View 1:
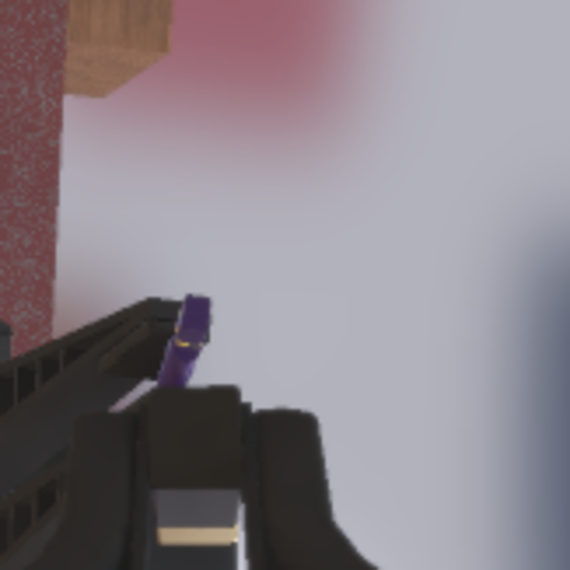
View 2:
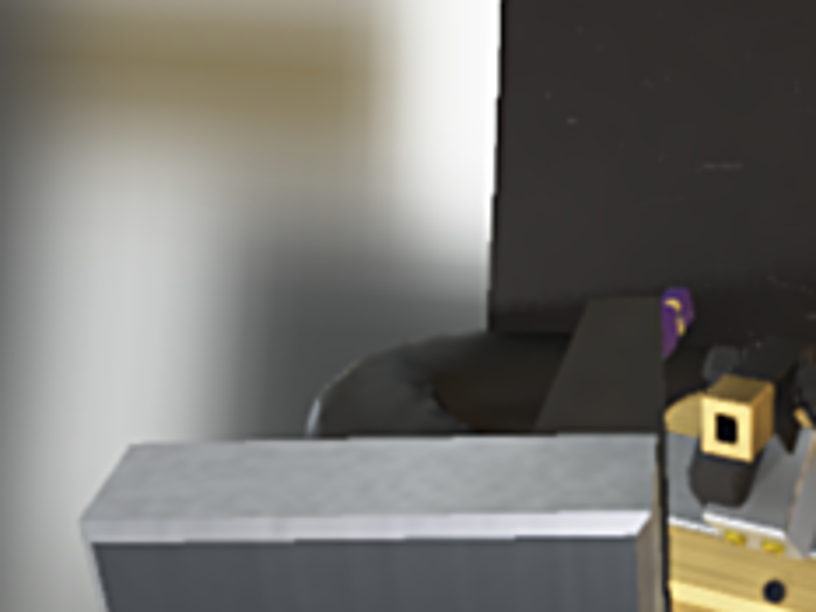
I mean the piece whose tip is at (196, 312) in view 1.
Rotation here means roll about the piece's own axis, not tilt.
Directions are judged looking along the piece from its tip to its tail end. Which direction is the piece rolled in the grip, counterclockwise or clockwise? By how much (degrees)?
clockwise, 8°
